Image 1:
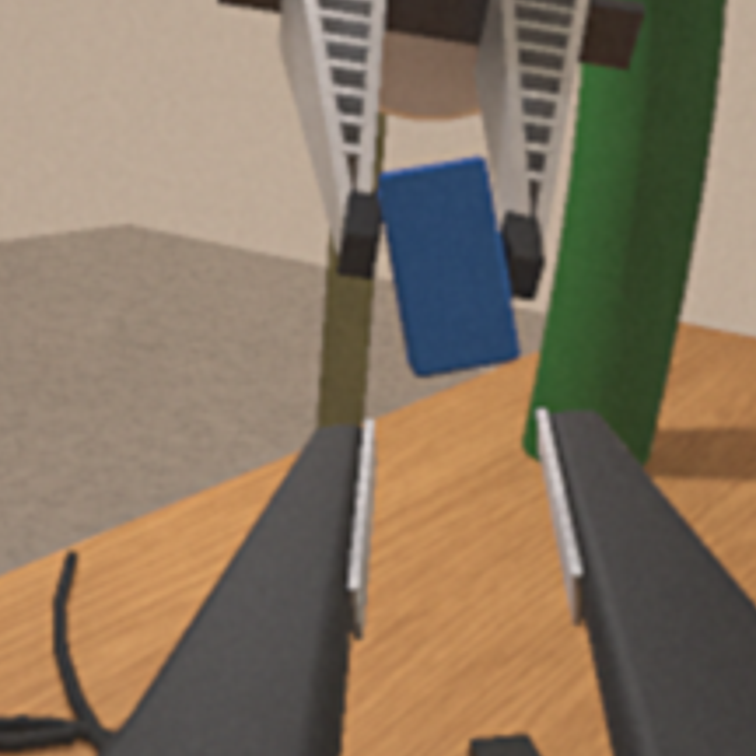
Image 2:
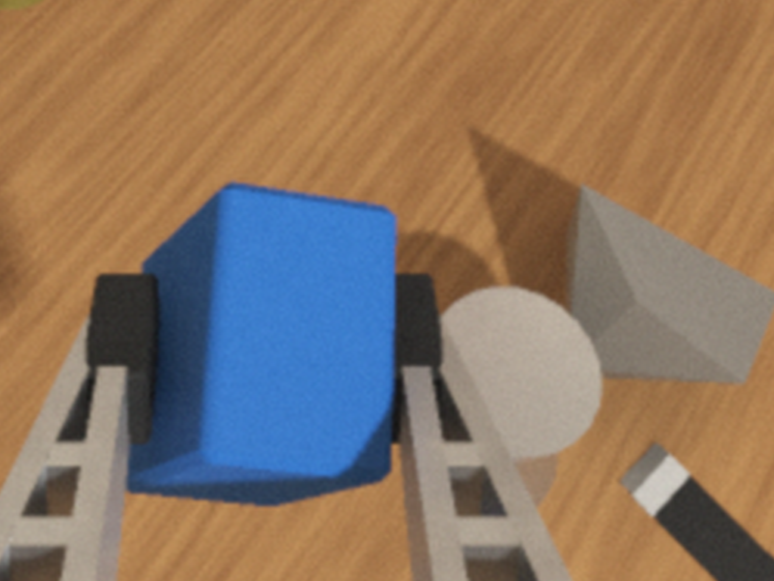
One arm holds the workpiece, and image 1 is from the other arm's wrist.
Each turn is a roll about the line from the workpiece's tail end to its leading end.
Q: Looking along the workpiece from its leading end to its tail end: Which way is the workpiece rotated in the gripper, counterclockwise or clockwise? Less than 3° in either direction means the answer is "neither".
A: counterclockwise

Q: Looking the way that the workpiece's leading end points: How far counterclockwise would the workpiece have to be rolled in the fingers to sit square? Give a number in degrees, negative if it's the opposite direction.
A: 18

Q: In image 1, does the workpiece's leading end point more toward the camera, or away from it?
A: toward

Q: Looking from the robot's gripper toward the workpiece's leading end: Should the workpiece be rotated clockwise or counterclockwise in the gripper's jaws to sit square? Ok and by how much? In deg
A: counterclockwise, 18°
